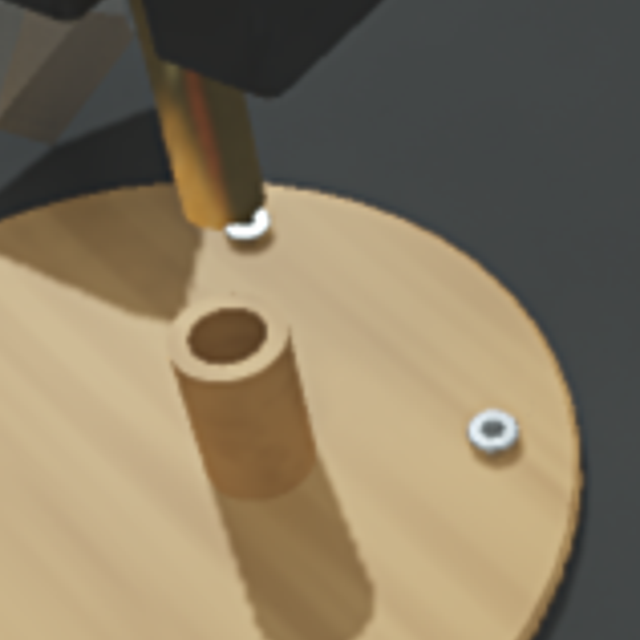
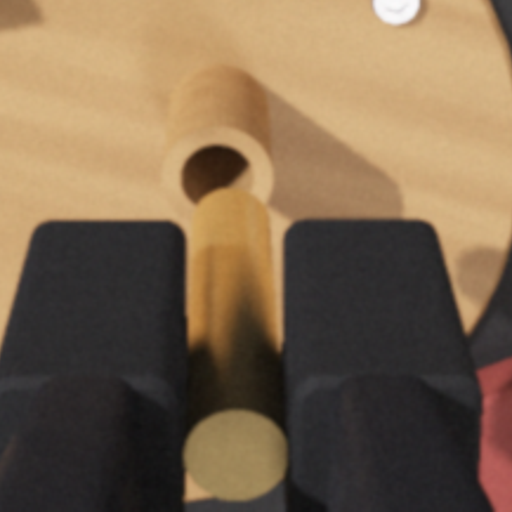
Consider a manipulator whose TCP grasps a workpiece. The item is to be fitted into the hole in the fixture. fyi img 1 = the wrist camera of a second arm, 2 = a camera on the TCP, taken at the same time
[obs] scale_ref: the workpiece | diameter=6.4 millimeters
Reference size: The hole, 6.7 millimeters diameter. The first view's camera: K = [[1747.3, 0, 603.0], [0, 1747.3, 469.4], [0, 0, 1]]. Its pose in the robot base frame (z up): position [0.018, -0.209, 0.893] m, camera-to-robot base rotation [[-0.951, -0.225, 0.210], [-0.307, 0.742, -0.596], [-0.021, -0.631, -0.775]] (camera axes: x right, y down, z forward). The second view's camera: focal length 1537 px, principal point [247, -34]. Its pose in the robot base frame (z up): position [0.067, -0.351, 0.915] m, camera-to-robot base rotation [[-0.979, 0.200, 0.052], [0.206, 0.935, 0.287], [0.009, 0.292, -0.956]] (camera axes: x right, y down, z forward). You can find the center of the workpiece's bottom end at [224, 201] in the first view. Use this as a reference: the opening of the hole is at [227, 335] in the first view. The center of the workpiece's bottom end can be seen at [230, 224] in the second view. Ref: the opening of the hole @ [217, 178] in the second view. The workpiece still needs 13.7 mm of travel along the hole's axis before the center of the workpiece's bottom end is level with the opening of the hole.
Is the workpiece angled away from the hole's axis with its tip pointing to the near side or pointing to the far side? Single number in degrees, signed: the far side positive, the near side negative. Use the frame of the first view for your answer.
0

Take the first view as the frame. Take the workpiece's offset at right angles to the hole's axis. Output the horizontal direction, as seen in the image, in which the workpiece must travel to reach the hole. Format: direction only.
left

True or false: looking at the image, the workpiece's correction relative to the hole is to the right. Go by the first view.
False

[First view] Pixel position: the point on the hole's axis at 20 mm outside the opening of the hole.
[176, 149]

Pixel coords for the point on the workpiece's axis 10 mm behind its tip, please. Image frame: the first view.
[200, 99]

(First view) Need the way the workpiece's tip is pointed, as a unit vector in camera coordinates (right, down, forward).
[0.01, 0.63, 0.78]

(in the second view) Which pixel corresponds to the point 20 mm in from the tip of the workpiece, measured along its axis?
[233, 354]

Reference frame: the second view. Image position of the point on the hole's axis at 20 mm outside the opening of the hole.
[214, 286]

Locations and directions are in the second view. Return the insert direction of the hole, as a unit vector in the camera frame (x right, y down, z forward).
[-0.01, -0.29, 0.96]

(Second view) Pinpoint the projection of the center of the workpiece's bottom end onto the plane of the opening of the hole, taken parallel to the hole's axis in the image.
[231, 155]

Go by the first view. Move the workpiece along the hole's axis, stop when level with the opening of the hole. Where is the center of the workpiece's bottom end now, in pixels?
[255, 324]

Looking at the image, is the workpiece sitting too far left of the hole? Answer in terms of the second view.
No
